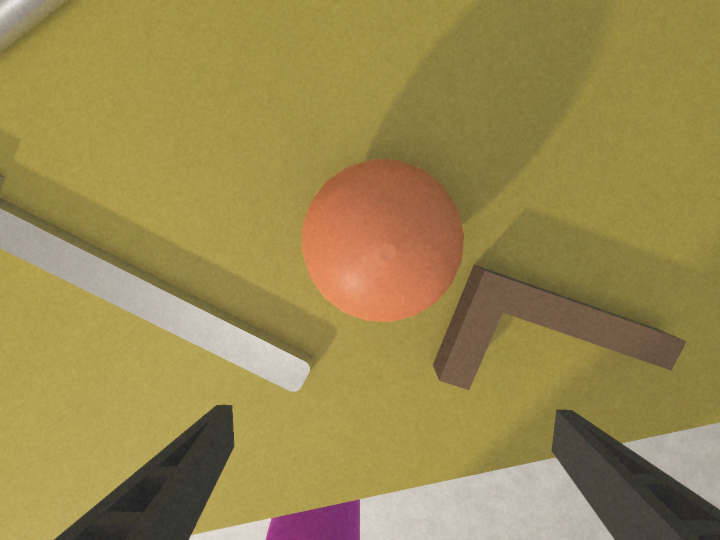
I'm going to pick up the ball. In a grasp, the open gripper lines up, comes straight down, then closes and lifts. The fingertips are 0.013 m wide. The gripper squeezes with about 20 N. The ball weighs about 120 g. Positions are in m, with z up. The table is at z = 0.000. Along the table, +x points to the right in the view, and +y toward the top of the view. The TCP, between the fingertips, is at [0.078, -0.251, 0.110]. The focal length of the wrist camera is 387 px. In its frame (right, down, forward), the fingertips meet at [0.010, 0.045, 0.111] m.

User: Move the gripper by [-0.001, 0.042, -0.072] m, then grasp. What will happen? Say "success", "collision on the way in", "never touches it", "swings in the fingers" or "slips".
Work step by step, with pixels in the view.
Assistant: Open fingertips: [278, 249] and [483, 251]
Their height above the table: 0.038 m
Way in: clear.
The fingers overlap it by 0.034 m from their tips.
Width at the pads: 0.071 m
Once gripped, the pads press on it about 10° from head-on.
Weight: about 120 g
Center of mass: [381, 241], 0.004 m horizontally from the middle of where it's gripped
The pads can hold that.
Answer: success

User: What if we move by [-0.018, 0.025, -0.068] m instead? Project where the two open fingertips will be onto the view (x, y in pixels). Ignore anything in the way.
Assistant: [238, 286] and [443, 289]

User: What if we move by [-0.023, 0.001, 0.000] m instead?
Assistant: [152, 423] and [472, 428]

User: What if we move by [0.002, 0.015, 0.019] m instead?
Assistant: [211, 416] and [608, 422]

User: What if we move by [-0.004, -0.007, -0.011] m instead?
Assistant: [234, 425] and [523, 429]
